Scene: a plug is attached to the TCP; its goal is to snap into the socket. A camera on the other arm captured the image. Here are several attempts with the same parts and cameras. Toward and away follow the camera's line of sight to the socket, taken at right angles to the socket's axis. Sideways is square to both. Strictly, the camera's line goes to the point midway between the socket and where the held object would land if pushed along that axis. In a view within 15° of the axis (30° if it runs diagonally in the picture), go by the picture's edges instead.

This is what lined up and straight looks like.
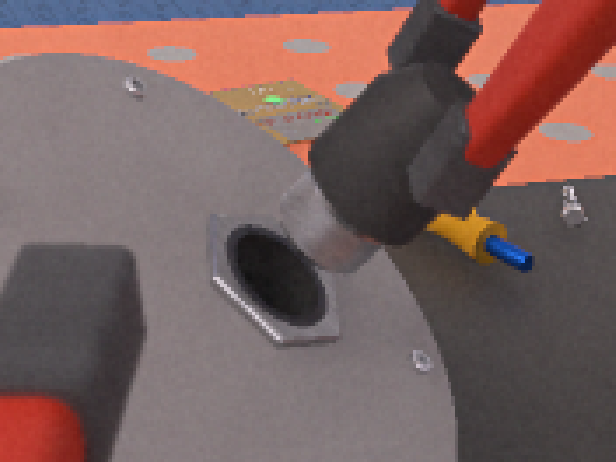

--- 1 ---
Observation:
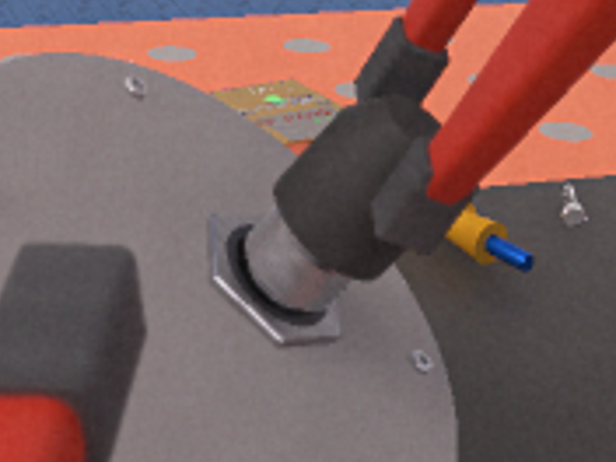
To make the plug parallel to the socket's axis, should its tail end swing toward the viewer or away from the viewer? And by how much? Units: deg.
Toward, 3°

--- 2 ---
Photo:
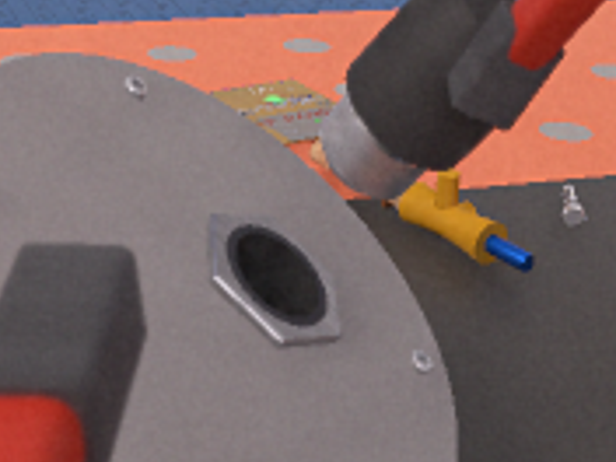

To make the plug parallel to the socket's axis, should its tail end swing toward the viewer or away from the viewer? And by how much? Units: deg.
Away, 7°

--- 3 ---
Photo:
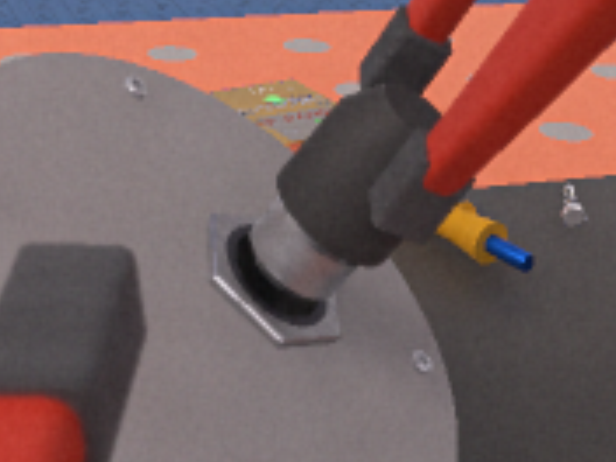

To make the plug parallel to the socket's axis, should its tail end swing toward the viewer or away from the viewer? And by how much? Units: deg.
Toward, 3°

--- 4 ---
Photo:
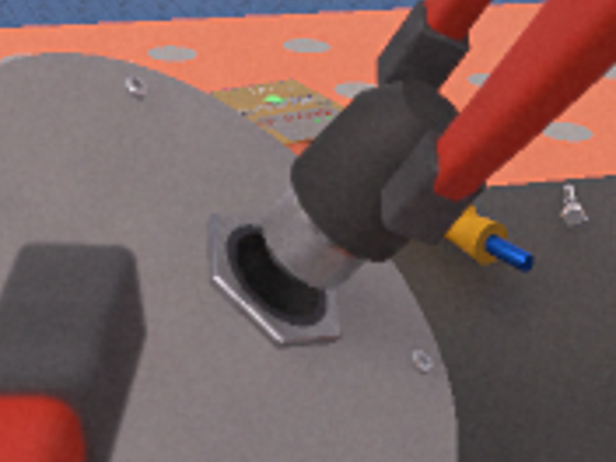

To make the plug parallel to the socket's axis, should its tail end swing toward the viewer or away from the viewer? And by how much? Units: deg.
0°

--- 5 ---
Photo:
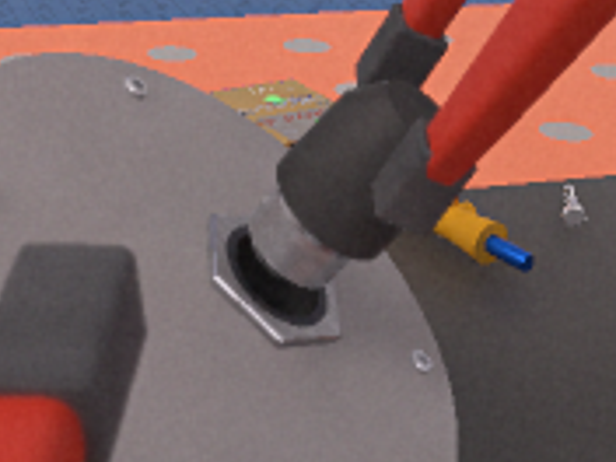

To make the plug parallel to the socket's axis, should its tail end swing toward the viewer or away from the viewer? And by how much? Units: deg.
Toward, 1°
